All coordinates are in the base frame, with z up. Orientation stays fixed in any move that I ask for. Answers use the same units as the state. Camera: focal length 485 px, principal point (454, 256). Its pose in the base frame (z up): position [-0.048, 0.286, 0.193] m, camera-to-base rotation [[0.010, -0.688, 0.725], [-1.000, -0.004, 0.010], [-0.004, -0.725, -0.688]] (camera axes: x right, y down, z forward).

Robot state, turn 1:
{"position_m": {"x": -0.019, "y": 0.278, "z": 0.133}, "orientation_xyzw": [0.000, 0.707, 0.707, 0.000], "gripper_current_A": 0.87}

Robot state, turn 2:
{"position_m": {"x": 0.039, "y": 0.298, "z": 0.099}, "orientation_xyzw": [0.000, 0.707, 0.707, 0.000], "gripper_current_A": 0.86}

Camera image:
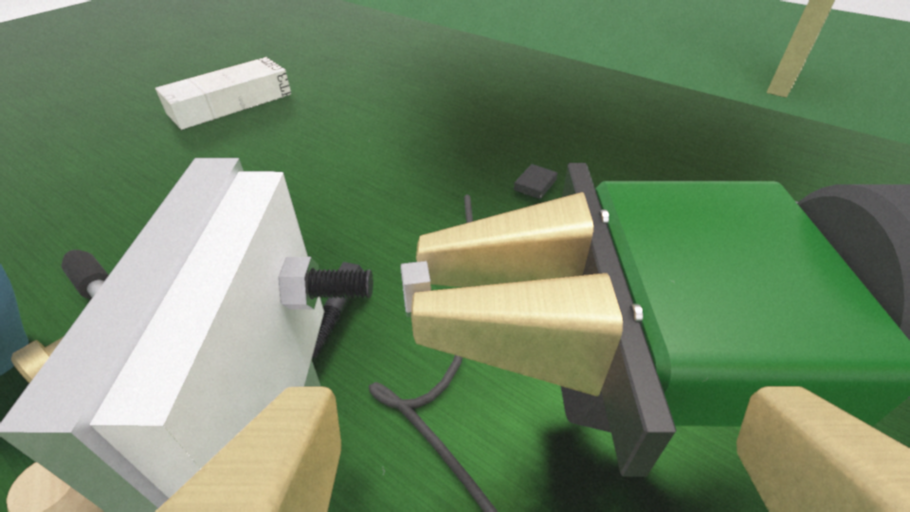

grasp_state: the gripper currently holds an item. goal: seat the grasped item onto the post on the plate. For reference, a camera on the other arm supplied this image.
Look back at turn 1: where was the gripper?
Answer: {"x": -0.019, "y": 0.278, "z": 0.133}
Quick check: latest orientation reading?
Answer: [0.000, 0.707, 0.707, 0.000]
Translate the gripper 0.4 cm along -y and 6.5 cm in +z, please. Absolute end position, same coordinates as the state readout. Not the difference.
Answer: {"x": 0.039, "y": 0.294, "z": 0.164}
